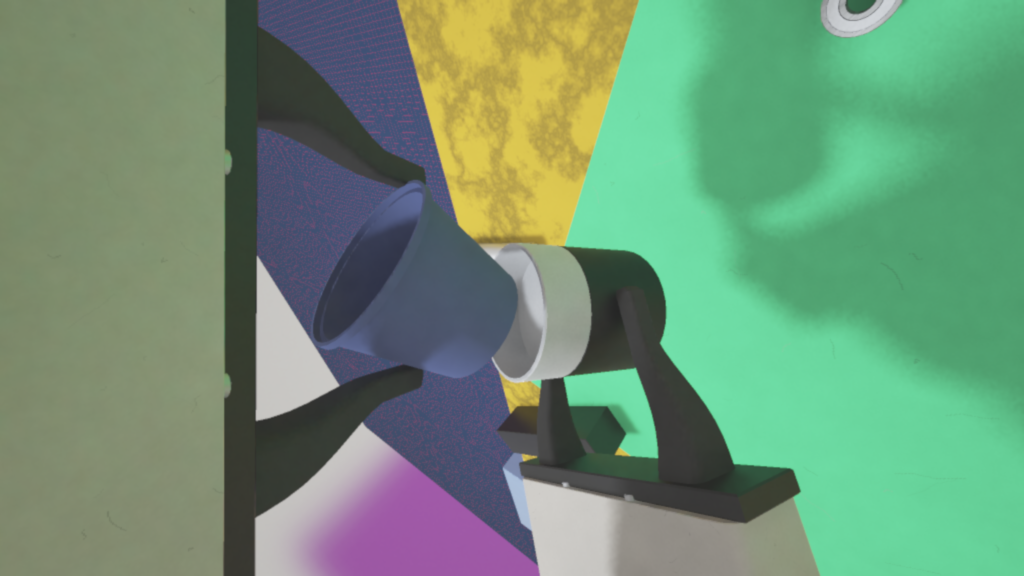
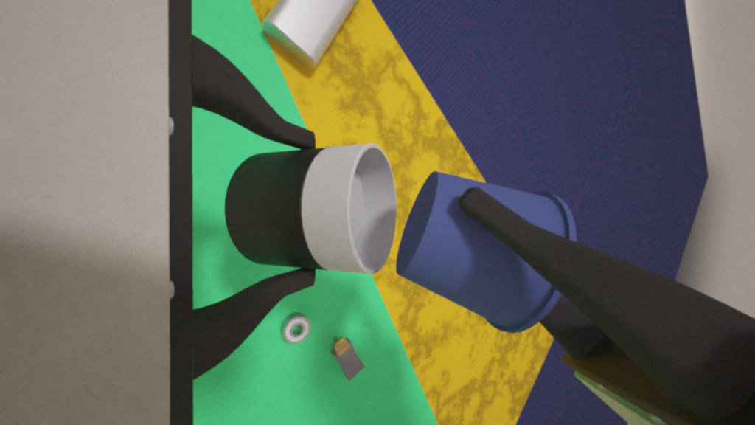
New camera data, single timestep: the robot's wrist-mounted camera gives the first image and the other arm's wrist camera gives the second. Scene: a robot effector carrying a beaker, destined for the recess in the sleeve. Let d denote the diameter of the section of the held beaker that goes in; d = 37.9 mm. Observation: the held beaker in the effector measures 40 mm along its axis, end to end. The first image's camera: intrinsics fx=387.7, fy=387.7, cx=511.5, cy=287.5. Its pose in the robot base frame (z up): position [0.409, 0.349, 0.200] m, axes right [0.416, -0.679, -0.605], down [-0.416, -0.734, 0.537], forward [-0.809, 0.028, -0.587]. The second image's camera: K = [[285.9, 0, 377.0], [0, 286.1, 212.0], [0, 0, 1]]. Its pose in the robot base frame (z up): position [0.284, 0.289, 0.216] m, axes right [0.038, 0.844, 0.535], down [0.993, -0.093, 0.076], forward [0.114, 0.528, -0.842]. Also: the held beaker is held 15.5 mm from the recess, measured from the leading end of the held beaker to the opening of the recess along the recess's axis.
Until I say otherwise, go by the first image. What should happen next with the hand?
Swing the beaker's back end 26.6° toward the bottom of the picture and 15.3° further from the camera, pivoting on its leading end. Shift the beaker 5.5 mm further from the camera. Then slide it straight in.
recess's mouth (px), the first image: (509, 312)
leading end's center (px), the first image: (474, 321)
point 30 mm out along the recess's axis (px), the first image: (425, 314)
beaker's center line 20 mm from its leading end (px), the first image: (424, 292)
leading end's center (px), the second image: (415, 222)
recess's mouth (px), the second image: (377, 209)
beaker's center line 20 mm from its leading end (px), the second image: (468, 241)
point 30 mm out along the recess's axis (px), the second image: (459, 209)
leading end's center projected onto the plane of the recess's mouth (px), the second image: (373, 221)
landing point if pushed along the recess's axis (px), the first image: (516, 319)

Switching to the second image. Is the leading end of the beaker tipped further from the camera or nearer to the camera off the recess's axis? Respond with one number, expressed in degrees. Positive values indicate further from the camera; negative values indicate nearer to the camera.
-24.1

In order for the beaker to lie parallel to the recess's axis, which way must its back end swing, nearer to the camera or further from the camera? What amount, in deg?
24.1° nearer
